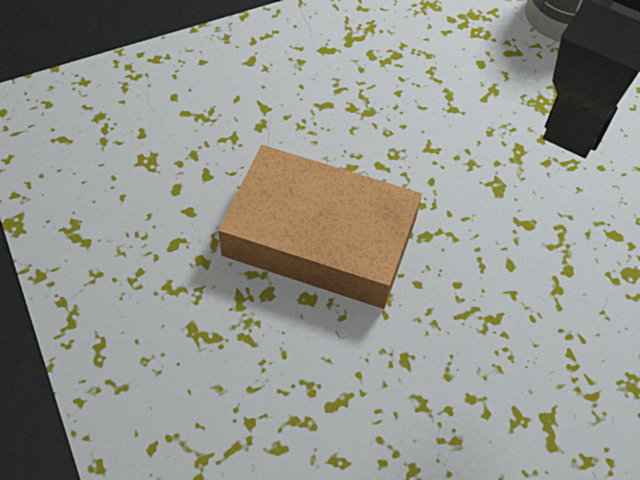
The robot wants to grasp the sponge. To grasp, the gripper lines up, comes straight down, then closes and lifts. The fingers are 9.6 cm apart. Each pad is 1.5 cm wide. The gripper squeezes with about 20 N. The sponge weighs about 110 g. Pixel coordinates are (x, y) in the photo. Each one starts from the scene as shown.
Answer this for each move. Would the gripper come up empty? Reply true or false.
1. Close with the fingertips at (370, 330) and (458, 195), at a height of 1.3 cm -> true
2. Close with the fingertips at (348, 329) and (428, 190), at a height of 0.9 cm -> false
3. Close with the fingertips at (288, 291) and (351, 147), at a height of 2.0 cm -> false
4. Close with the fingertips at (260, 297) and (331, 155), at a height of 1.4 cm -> false
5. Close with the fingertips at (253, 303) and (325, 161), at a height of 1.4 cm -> false
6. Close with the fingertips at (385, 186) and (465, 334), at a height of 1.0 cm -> true
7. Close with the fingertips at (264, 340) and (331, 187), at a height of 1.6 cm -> true
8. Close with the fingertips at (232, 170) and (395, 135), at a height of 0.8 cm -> true
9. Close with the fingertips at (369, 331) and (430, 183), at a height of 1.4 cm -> false
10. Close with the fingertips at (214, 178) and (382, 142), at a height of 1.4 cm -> true
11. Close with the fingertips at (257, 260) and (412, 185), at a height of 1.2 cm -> true
